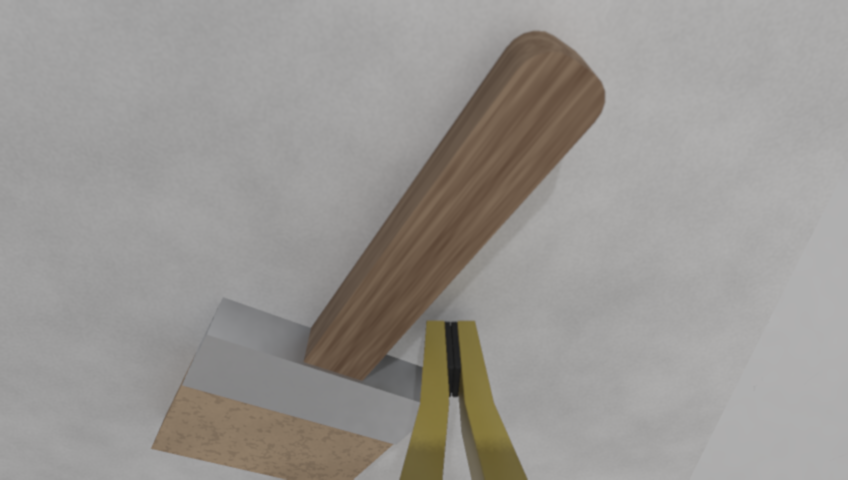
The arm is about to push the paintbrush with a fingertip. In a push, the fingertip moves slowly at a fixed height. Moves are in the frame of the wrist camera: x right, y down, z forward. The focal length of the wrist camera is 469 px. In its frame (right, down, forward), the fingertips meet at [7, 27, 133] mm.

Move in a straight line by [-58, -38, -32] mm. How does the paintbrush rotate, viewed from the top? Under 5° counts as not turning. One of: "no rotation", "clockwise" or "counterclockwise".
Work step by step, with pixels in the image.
The push goes from [449, 336] to [185, 193].
In the image, it goes mostly left.
The center of mass is at [324, 369].
The push's line passes above the center of mass.
Pushing left, above the center of mass, turns it counterclockwise.
Answer: counterclockwise
